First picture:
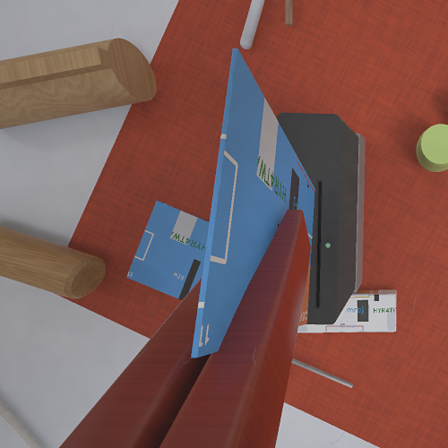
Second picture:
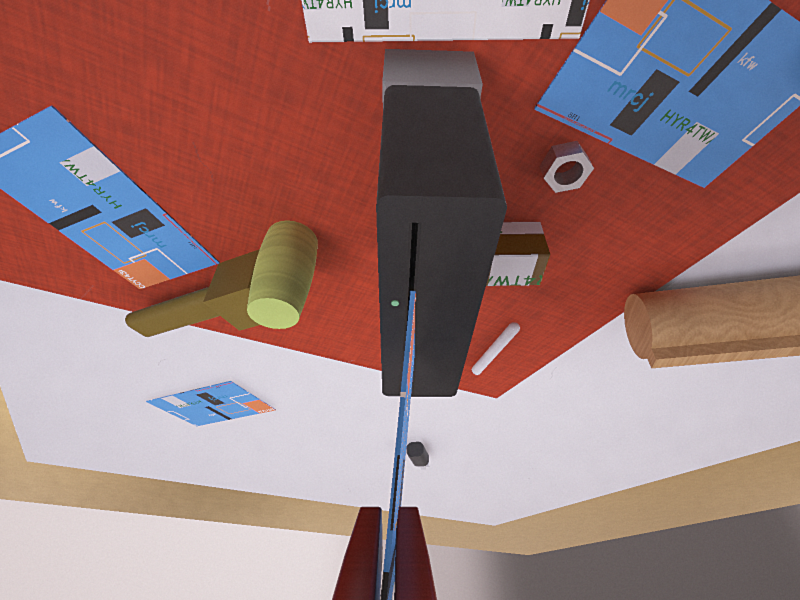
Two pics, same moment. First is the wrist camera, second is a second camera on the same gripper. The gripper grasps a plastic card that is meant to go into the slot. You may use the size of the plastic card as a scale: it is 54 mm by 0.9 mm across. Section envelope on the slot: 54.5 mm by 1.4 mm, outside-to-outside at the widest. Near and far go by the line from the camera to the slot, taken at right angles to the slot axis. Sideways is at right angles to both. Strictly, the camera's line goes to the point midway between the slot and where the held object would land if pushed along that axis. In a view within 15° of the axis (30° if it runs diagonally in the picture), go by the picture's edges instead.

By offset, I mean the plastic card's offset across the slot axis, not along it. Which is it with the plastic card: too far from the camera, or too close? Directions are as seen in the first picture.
Too far from the camera, 1.2 mm.

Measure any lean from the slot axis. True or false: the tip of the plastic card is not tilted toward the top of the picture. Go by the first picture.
True

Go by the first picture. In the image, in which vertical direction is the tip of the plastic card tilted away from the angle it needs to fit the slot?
Down

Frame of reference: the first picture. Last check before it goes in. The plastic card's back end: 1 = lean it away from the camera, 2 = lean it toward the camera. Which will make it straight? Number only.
1

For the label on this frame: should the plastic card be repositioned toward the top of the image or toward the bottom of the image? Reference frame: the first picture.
Top

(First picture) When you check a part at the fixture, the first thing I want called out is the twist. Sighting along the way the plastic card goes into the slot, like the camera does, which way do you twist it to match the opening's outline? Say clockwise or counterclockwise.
clockwise

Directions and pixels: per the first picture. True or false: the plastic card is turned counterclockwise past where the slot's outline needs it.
True

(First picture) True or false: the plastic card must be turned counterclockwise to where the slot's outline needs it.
False
